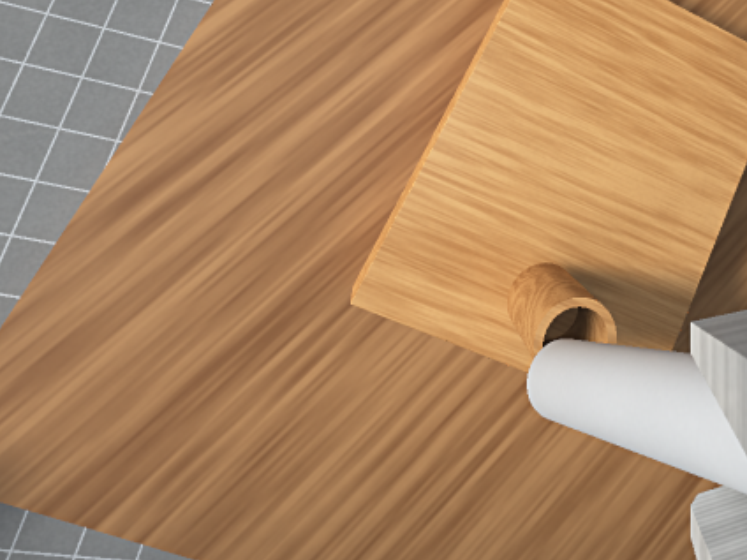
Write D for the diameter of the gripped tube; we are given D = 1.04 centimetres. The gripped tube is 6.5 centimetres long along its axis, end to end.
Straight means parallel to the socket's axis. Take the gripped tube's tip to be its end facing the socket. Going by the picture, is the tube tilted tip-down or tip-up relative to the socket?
tip-down

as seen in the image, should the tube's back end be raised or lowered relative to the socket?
it should be lowered.

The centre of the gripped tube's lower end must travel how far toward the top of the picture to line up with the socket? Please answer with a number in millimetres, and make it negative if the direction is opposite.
0.7

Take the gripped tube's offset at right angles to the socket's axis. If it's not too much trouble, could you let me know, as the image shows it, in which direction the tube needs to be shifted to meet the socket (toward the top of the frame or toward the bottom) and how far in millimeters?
Toward the top of the frame, 0.7 mm

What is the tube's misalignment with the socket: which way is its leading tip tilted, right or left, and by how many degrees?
Left, 8 degrees

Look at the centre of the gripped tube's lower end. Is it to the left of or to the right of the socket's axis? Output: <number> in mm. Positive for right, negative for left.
-5.1
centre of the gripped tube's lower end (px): (562, 379)
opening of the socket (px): (575, 341)
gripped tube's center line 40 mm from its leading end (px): (689, 409)
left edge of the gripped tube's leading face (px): (526, 383)
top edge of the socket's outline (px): (576, 306)
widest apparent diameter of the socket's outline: 73 px
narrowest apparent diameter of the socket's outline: 62 px
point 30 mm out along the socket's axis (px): (625, 404)
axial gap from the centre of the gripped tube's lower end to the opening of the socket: 15.1 mm
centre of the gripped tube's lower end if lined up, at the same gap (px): (597, 369)
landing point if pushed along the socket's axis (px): (544, 349)
